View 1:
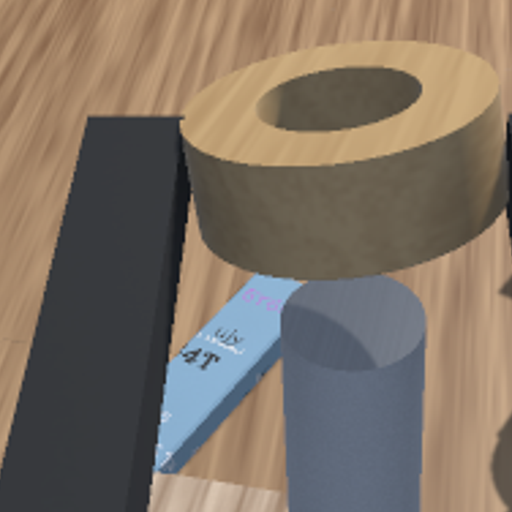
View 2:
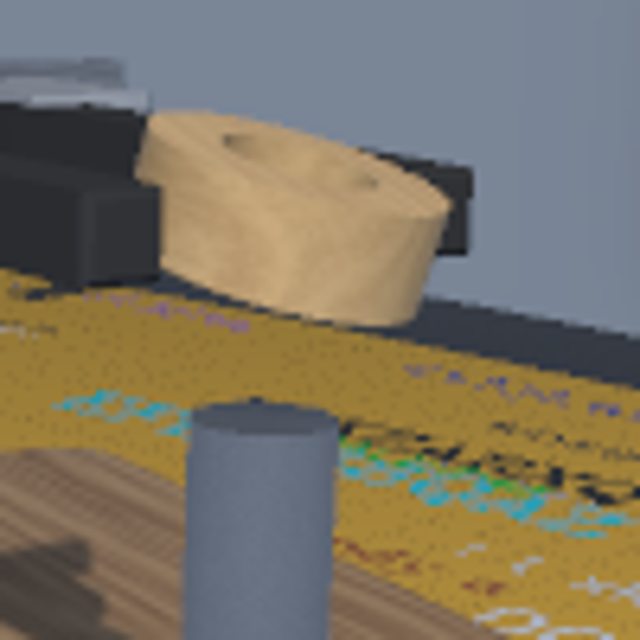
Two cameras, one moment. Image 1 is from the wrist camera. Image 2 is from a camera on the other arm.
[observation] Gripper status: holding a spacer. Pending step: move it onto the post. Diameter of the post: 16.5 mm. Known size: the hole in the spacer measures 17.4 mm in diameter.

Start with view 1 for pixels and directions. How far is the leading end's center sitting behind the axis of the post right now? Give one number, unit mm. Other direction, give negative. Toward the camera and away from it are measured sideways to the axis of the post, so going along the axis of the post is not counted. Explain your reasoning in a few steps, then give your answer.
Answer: View 1: leading end at [353, 204], post at [353, 318]
View 2: leading end at [268, 269], post at [264, 418]
Let g be the gap along the axis, d the offset away from view 1's camera, and s the offset to the right in view 1
s ≈ 0.2 mm
In view 1 it looks 12.0 mm out along the axis: 0.73 g + 0.68 d = 12.0
In view 2 it looks 16.0 mm out along the axis: 0.97 g - 0.18 d - 0.14 s = 16.0
Solving: g = 16.5 mm, d = -0.1 mm
Answer: -0.1
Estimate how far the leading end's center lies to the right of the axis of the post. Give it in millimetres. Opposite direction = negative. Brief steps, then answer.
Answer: Leading end at [353, 204], post at [353, 318]
Gap along the axis ≈ 16.4 mm
Pushed straight on, it lands at [354, 319]
Its miss has a component of 1.4 px to the right
Scale that way ≈ 8.91 px/mm
Offset = 1.4 / 8.91 = 0.2 mm
Answer: +0.2
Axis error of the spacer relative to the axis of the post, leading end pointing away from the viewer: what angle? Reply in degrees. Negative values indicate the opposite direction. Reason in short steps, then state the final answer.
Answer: Leading end at [353, 204]
10 mm back along its center line: [341, 117]
If it were straight, that would be at [353, 127]
The difference has a component of 12.0 px away from the viewer
At about 5.61 px/mm, that's 12.0 / 5.61 = 2.1 mm
Its back end leans asin(2.1 / 10) = 12° that way, so its leading end points toward the viewer
Answer: -12
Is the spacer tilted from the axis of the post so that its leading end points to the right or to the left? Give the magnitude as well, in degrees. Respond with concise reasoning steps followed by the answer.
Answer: Leading end at [353, 204]
10 mm back along its center line: [341, 117]
If it were straight, that would be at [353, 127]
The difference has a component of 12.1 px to the left
At about 9.74 px/mm, that's 12.1 / 9.74 = 1.2 mm
Its back end leans asin(1.2 / 10) = 7° that way, so its leading end points to the right
Answer: right, 7 deg
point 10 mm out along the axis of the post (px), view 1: [352, 250]
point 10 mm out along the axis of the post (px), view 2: [267, 327]
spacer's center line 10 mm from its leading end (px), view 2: [294, 181]
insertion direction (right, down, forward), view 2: [-0.03, 0.94, 0.33]
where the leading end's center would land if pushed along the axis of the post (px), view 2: [262, 418]
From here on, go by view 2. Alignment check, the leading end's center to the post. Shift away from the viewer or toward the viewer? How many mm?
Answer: away, 0.1 mm
